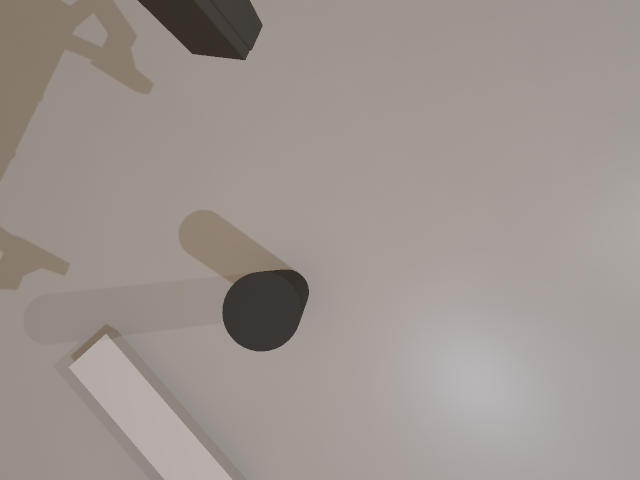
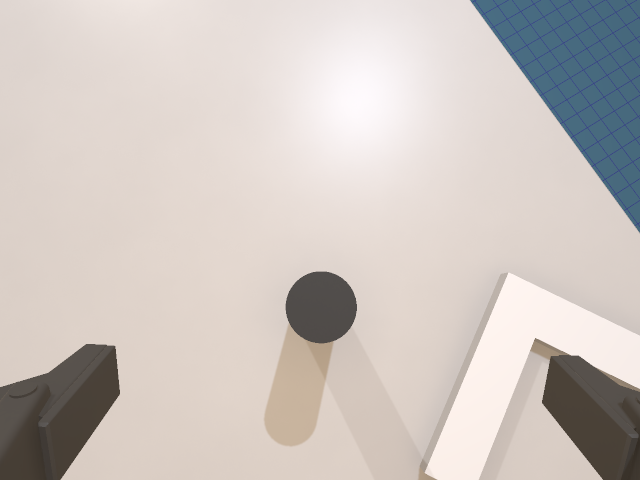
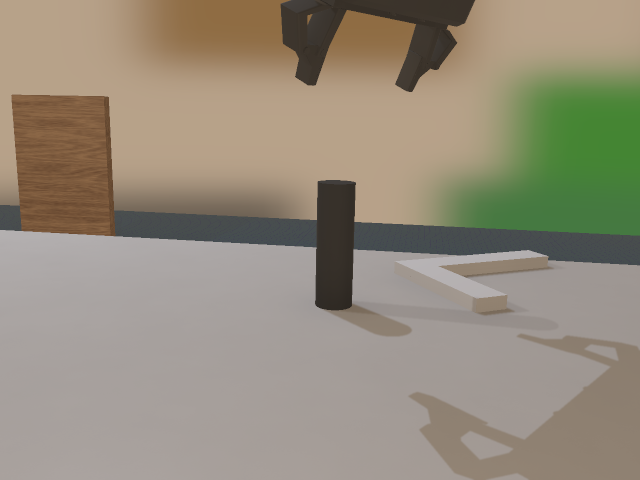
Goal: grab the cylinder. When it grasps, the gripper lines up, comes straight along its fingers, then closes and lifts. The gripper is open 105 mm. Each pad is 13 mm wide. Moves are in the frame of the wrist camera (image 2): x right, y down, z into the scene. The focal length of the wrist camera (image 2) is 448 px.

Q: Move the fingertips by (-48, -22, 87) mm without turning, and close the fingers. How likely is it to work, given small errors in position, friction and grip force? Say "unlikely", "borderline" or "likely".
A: unlikely

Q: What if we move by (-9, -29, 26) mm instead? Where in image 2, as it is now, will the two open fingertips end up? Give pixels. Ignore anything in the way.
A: (126, 247) and (472, 256)

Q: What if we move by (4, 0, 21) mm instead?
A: (163, 348) and (522, 357)

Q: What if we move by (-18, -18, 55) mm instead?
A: (137, 278) and (422, 285)

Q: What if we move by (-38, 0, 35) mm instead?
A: (49, 337) and (375, 345)
